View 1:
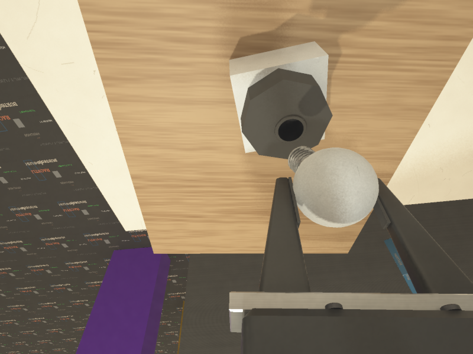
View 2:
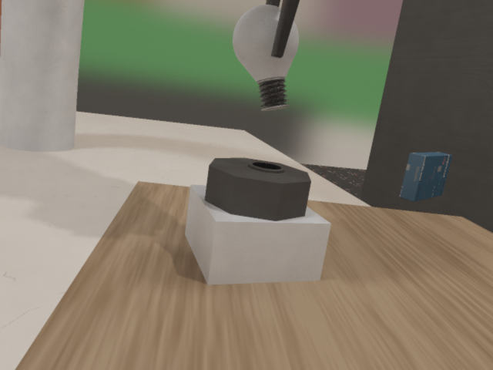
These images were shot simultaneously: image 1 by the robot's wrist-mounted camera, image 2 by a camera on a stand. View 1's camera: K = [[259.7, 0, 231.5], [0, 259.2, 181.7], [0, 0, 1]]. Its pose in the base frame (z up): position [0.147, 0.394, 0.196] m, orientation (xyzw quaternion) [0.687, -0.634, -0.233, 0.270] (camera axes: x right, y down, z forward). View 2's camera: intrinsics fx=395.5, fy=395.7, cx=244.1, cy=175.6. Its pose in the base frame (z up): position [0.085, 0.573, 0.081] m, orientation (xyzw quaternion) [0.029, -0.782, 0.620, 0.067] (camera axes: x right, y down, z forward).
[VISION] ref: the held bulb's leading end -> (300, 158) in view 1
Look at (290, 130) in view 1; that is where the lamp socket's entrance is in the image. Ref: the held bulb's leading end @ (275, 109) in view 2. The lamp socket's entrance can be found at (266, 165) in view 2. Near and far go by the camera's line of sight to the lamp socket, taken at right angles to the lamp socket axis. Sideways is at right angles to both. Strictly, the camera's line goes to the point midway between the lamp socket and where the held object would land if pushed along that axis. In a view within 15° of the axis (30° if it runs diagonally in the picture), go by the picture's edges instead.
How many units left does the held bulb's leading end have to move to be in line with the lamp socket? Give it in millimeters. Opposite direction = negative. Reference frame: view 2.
-0.4
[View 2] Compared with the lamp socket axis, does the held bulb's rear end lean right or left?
Left
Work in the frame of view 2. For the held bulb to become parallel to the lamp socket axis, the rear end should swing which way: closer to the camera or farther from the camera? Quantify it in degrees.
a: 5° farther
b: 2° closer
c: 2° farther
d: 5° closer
d
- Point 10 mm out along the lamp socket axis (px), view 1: (293, 138)
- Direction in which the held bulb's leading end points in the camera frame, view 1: [-0.17, -0.43, 0.89]
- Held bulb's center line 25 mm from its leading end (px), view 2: (269, 65)
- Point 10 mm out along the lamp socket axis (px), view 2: (269, 149)
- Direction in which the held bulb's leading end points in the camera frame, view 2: [0.15, 0.98, 0.11]
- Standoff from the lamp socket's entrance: 34.0 mm
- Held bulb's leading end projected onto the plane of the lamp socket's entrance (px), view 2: (266, 165)
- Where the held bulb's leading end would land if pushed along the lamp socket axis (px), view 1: (289, 129)
